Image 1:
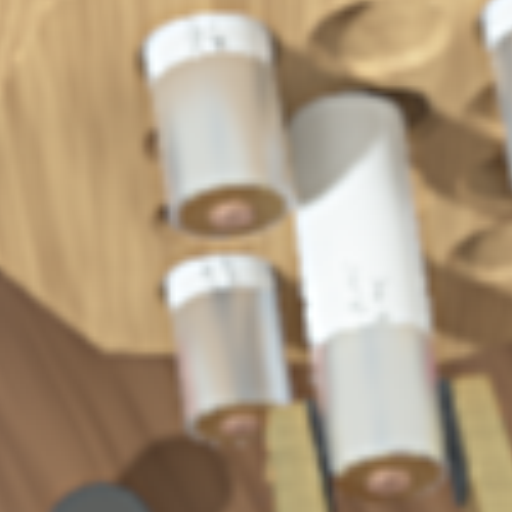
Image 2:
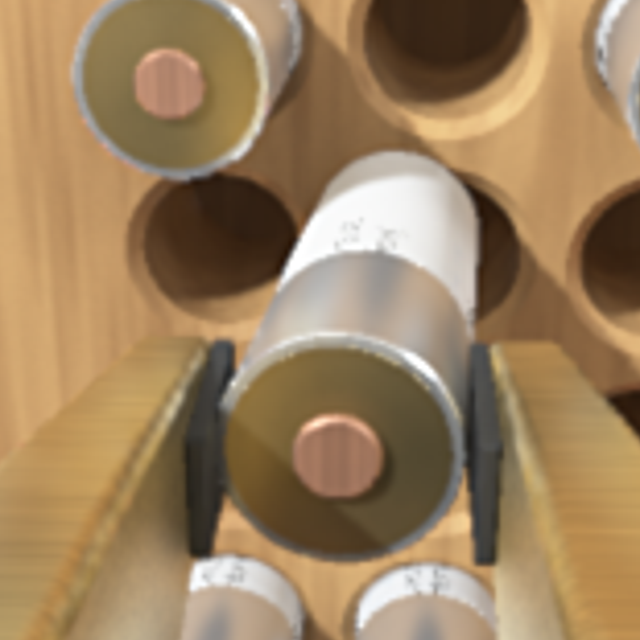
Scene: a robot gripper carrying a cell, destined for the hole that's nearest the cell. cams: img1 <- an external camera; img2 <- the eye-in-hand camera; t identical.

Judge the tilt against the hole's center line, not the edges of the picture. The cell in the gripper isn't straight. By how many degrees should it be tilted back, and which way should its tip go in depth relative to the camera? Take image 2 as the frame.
2°, tip toward the camera

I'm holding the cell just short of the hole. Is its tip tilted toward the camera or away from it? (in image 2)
Away from the camera.

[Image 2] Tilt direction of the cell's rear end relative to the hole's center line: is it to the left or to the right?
Left

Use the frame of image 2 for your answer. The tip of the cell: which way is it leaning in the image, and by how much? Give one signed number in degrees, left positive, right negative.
-2°

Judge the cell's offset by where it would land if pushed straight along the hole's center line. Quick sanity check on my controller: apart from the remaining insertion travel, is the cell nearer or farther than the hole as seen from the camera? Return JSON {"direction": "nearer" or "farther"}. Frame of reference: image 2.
{"direction": "nearer"}

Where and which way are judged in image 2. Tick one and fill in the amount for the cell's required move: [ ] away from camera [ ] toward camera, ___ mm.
Away from camera, 4.8 mm
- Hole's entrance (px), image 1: [373, 122]
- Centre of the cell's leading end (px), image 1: [344, 125]
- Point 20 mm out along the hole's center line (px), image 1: [390, 220]
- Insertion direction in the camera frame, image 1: [-0.16, -0.94, 0.31]
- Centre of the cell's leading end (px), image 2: [396, 230]
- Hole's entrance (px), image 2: [440, 261]
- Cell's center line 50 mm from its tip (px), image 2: [360, 367]
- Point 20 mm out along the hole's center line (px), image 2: [439, 315]
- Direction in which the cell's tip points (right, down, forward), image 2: [0.08, -0.33, 0.94]
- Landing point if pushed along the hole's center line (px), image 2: [396, 224]
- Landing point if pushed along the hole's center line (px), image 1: [342, 112]
